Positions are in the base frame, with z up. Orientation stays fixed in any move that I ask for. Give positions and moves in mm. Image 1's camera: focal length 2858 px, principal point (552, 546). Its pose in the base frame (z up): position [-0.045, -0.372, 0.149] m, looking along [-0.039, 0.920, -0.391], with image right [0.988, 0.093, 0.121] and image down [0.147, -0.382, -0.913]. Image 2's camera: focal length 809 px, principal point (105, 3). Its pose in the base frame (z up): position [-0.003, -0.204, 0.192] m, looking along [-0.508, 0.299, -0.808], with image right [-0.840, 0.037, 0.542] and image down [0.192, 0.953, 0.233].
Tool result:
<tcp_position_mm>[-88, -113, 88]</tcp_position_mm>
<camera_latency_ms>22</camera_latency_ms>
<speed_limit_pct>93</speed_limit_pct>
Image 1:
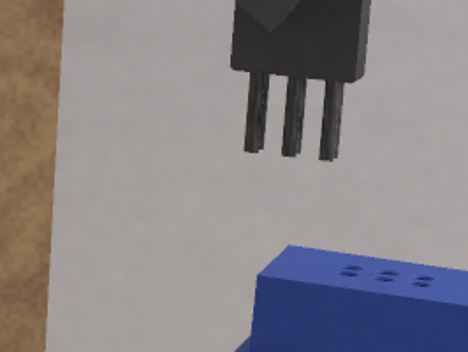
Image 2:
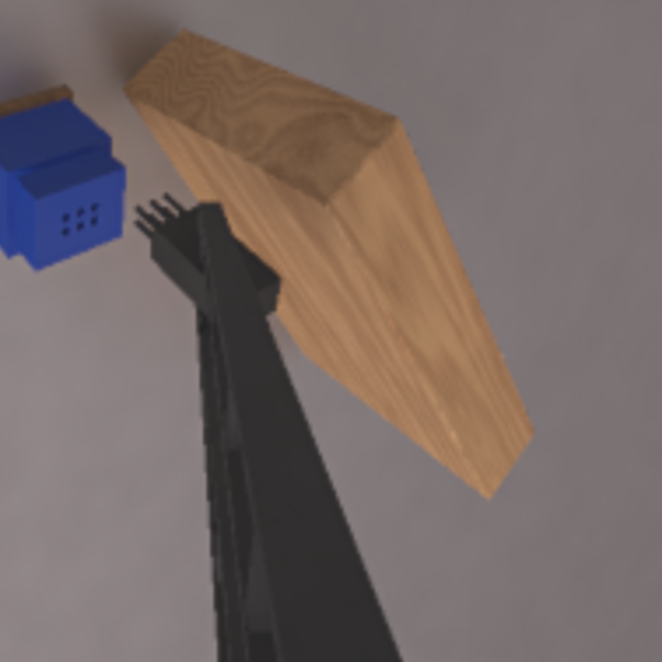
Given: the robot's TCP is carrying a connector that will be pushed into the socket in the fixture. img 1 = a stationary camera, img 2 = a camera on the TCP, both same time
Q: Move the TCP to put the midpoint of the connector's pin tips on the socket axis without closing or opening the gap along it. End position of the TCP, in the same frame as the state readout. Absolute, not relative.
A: [-79, -106, 87]
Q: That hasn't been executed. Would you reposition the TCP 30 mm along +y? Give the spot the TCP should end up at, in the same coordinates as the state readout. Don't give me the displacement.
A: [-88, -83, 88]
